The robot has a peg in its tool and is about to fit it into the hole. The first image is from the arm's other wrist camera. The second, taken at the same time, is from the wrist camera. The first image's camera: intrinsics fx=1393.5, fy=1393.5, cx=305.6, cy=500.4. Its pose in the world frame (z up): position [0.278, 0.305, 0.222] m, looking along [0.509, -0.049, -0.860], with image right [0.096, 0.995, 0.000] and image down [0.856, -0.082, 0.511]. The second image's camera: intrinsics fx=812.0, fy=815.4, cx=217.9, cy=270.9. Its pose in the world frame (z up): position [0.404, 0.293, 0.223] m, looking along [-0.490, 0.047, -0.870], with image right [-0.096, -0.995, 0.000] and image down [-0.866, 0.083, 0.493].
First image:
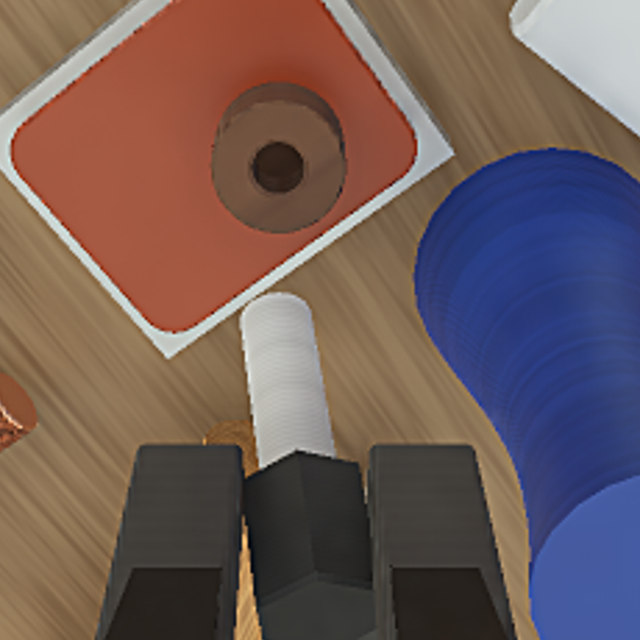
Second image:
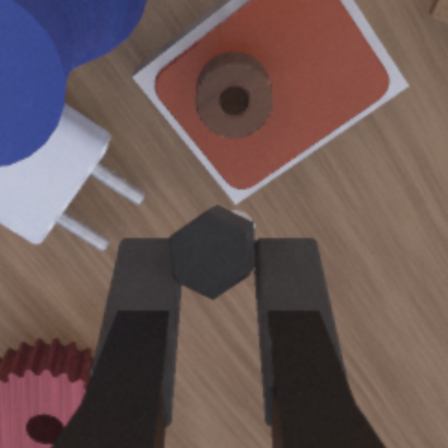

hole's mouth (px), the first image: [278, 169]
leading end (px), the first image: [275, 319]
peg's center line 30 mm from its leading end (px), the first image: [311, 549]
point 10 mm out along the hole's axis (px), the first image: [277, 191]
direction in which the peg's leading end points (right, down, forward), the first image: [-0.12, -0.78, 0.62]
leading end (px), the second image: [235, 230]
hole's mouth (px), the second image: [234, 101]
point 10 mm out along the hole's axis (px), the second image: [235, 114]
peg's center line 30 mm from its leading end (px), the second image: [215, 250]
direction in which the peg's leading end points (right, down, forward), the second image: [0.12, -0.15, 0.98]
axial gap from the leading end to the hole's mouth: 0.0638 m
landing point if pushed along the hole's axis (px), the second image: [230, 117]
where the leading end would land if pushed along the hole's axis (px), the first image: [284, 141]

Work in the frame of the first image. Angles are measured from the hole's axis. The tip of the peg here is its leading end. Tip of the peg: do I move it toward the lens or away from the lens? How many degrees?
Away from the lens, 20.5°

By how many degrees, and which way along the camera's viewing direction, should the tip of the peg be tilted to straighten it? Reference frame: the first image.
20.5° away from the camera

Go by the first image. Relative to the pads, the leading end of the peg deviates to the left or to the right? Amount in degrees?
left, 6.9°

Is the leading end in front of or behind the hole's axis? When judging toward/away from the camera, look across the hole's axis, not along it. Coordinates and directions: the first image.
in front

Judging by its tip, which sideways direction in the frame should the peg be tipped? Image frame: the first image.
Right
